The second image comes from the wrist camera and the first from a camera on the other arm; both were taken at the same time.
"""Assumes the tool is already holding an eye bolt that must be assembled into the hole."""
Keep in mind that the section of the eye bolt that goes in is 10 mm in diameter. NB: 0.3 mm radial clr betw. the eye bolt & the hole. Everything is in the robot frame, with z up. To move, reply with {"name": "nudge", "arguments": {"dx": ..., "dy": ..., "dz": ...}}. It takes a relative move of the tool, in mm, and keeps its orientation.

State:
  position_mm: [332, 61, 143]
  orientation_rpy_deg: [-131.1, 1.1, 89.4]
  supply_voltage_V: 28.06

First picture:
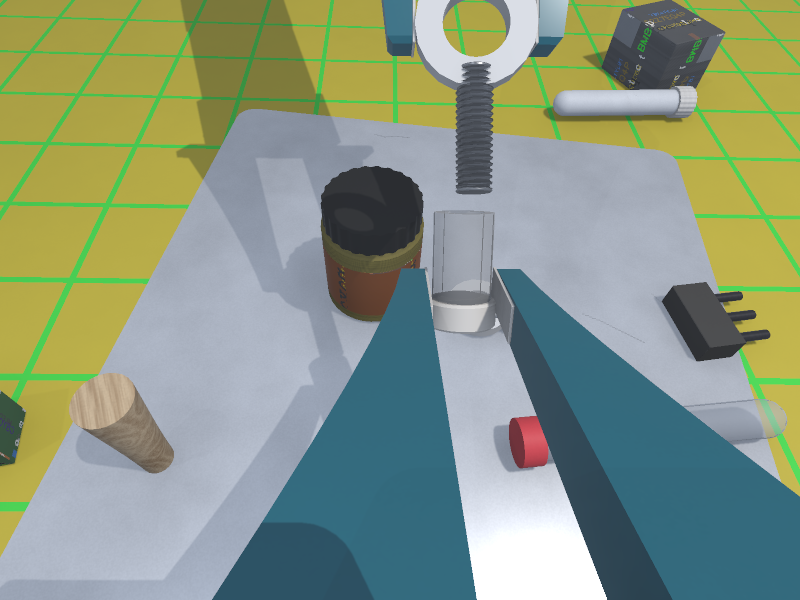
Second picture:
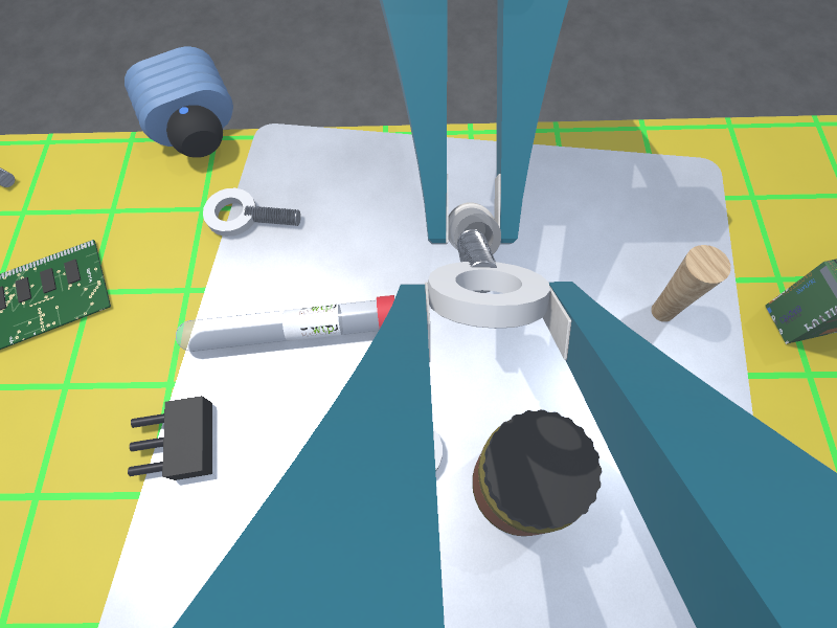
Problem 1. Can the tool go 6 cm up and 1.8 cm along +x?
{"name": "nudge", "arguments": {"dx": 18, "dy": 0, "dz": 60}}
